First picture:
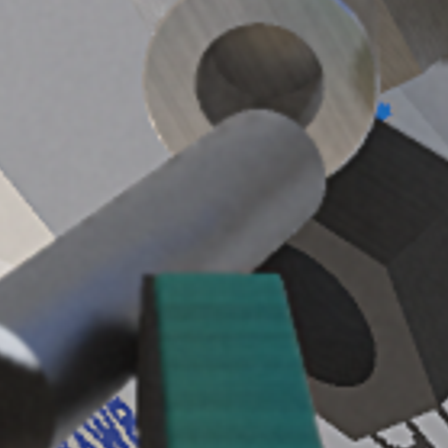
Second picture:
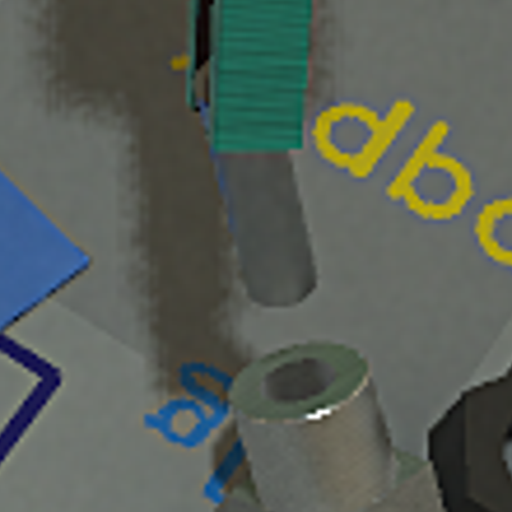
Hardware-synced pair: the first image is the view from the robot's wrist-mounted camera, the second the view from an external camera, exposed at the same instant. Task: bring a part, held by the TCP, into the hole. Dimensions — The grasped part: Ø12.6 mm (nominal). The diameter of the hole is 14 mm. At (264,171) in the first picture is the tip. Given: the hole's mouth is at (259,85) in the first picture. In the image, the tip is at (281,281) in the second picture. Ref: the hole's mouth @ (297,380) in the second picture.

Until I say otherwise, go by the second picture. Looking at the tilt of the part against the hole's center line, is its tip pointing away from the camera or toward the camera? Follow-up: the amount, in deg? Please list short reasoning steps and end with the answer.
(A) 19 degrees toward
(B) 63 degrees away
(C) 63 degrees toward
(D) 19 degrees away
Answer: If it were straight, the part would be seen about 60° from end-on
It's seen about 41° from end-on
Its back end leans 60 - 41 = 19° toward the camera, so its tip points away from the camera
=> D
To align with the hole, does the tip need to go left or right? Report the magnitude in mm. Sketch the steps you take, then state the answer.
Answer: Tip at (281,281), hole at (297,380)
Gap along the axis ≈ 20.4 mm
Pushed straight in, it lands at (308,371)
Its miss has a component of 13.0 px right
Scale that way ≈ 5.67 px/mm
Offset = 13.0 / 5.67 = 2.3 mm
=> 2.3 mm left
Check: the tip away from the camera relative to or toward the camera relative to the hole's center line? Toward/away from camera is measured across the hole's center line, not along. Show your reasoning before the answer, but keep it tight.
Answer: The second picture: tip at (281,281), hole at (297,380)
The first picture: tip at (264,171), hole at (259,85)
Let g be the gap along the axis, d the offset away from the second picture's camera, and s the offset to the right in the second picture
s ≈ 2.3 mm
In the second picture it looks 18.3 mm out along the axis: 0.84 g + 0.54 d = 18.3
In the first picture it looks 2.2 mm across the axis (right is positive): 1.0 d + 0.09 s = 2.2
Solving: g = 20.5 mm, d = 2.0 mm
=> Away
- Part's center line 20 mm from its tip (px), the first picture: (177,241)
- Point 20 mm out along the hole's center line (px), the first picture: (246,145)
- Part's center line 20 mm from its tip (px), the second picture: (264,209)
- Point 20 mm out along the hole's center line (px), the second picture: (270,292)
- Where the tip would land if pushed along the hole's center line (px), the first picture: (275,107)
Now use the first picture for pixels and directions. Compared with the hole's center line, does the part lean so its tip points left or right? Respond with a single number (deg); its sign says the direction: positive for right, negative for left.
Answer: +19
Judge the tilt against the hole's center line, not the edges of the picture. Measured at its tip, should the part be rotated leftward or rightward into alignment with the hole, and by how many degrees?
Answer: Leftward, 19°
